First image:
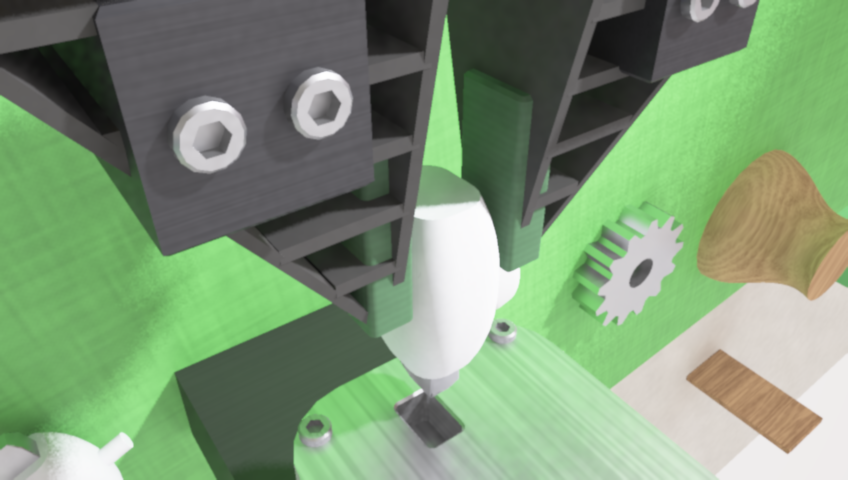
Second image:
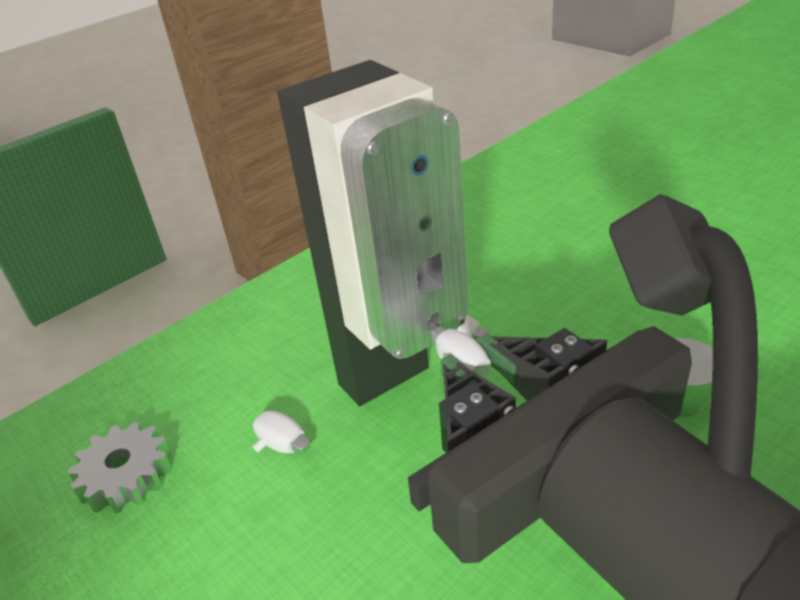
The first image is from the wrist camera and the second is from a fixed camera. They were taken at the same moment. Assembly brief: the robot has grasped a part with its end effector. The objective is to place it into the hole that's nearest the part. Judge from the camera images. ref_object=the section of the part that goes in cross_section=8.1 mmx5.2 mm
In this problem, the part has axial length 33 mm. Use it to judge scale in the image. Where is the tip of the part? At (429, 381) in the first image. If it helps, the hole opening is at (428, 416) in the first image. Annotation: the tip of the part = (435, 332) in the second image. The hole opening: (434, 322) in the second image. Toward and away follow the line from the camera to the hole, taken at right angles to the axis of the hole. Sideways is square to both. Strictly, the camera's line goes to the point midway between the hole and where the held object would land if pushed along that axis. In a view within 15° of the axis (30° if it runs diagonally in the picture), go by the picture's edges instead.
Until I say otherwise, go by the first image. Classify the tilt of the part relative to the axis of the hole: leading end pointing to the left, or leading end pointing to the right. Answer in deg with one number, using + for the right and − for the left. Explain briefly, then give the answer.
Leading end at (429, 381)
30 mm back along its center line: (429, 212)
If it were straight, that would be at (434, 214)
The difference has a component of 5.6 px to the left
At about 8.15 px/mm, that's 5.6 / 8.15 = 0.7 mm
Its rear end leans asin(0.7 / 30) = 1° that way, so its leading end points to the right
Answer: 1

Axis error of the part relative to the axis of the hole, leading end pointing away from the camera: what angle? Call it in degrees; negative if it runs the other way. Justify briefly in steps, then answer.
If it were straight, the part would be seen about 42° from end-on
It's seen about 43° from end-on
Its rear end leans 43 - 42 = 1° further from the camera, so its leading end points nearer to the camera
Answer: -1

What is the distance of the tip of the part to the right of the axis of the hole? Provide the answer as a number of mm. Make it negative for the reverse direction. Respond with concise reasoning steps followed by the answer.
Leading end at (429, 381), hole at (428, 416)
Gap along the axis ≈ 3.4 mm
Pushed straight in, it lands at (428, 396)
Its miss has a component of 1.0 px to the left
Scale that way ≈ 6.69 px/mm
Offset = 1.0 / 6.69 = 0.1 mm
Answer: -0.1

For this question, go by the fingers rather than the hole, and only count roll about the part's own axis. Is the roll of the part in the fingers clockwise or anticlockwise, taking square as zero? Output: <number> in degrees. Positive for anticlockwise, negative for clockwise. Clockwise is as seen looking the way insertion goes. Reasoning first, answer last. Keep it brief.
Across its leading end, its midline runs from (419, 386) to (438, 376)
Square in the fingers, that would run from (419, 386) to (438, 376)
So it's rolled about 0°
Answer: 0

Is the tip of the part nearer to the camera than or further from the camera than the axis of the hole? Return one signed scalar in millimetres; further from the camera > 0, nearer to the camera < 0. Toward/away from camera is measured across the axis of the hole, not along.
3.8

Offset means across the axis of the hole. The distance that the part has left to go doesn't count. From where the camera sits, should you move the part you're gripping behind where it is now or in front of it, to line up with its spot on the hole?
In front
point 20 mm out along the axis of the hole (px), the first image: (432, 316)
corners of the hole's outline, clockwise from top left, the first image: (393, 406), (427, 387), (465, 427), (430, 448)
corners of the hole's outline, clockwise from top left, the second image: (428, 317), (438, 311), (440, 326), (429, 332)
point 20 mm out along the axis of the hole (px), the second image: (460, 343)
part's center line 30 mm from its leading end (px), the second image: (476, 367)
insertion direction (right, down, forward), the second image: [-0.57, -0.46, 0.68]
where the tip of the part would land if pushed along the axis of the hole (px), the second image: (430, 329)
